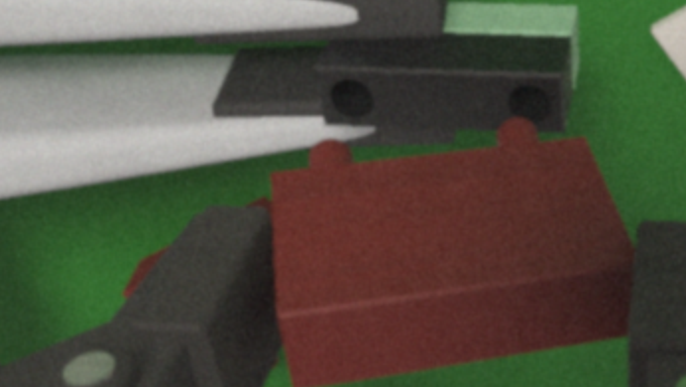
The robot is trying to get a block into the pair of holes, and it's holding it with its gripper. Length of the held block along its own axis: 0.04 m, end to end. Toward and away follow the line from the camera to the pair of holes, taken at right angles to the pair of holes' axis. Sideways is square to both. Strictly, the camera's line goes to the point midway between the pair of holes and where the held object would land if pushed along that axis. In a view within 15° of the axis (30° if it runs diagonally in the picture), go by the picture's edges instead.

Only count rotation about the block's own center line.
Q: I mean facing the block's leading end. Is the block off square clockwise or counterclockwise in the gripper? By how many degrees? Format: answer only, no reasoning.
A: 2.2° counterclockwise
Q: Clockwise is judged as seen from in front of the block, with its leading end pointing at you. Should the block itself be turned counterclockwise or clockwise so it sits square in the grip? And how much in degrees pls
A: 2.2° clockwise
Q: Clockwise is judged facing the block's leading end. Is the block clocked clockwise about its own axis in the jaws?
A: no
